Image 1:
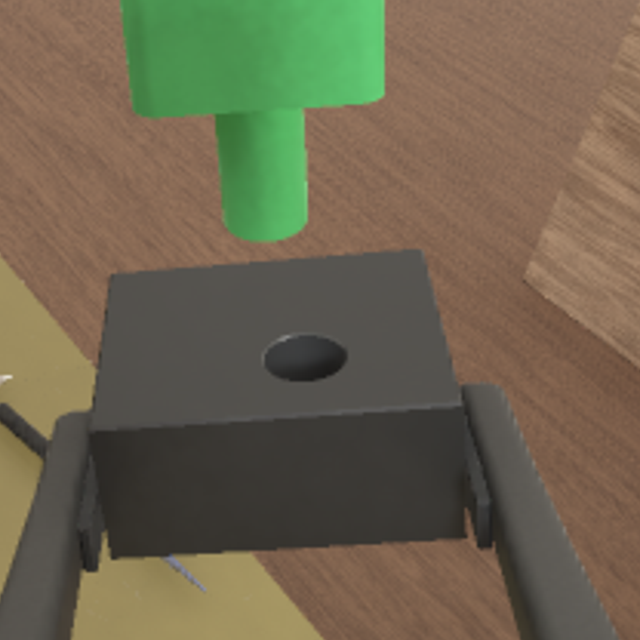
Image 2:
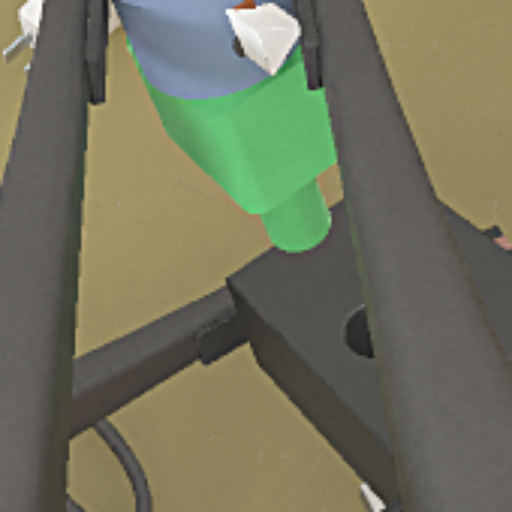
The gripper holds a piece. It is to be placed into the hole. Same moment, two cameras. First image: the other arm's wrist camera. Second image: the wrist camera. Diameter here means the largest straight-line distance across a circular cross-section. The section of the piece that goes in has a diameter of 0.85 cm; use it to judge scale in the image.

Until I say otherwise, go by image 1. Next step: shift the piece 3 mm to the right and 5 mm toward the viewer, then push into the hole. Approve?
Not yet. That move goes the wrong way. Tilt the piece's rear end 3° away from the viewer, pivoting on its tip. Shift the piece 3 mm to the right and 5 mm away from the viewer. Then push it straight in.
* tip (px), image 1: [265, 220]
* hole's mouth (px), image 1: [304, 356]
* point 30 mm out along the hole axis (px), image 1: [283, 107]
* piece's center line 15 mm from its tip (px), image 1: [257, 86]
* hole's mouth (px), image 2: [376, 329]
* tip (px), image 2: [299, 226]
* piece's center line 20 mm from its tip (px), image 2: [253, 113]
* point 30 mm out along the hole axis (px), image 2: [319, 158]
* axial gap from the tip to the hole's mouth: 20 mm
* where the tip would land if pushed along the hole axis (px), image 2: [338, 336]
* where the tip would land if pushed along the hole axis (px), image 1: [281, 382]
